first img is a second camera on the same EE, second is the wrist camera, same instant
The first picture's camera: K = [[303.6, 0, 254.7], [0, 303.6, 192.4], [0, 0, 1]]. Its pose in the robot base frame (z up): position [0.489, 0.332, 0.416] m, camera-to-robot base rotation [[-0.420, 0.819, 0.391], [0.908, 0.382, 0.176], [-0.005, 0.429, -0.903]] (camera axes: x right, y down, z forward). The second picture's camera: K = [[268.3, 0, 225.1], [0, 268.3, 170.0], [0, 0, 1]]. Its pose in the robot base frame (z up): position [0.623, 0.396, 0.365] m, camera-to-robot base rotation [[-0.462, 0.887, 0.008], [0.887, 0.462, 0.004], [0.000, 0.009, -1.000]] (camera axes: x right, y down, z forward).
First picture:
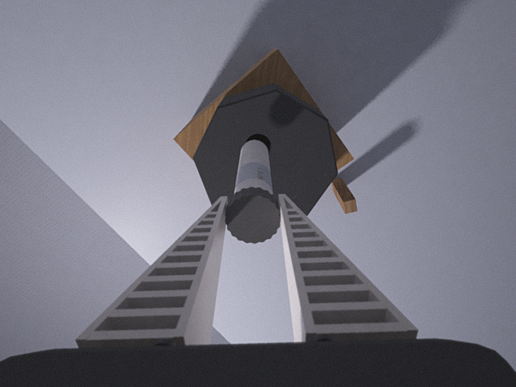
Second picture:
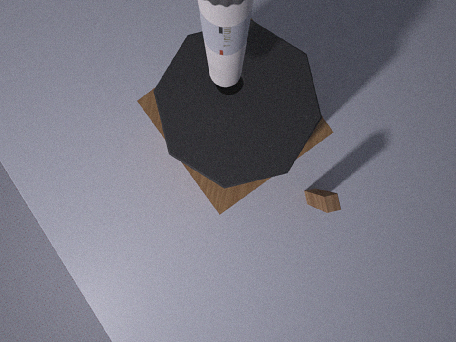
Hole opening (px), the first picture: (258, 146)
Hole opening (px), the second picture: (229, 80)
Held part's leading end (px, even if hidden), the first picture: (254, 153)
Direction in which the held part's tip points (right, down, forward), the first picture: [0.00, -0.43, 0.90]

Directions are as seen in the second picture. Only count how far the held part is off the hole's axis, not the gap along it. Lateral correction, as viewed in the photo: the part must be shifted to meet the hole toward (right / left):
Right
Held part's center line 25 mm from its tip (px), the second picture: (225, 57)
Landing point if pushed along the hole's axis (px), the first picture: (254, 146)
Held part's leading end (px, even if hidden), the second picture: (225, 71)
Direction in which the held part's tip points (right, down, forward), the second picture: [0.00, -0.01, 1.00]
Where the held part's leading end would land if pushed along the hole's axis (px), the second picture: (225, 79)

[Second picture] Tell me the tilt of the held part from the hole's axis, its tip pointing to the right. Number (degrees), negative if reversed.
0
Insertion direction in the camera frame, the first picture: [0.01, -0.43, 0.90]

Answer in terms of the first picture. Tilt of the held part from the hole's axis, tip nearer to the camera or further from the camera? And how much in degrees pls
0°
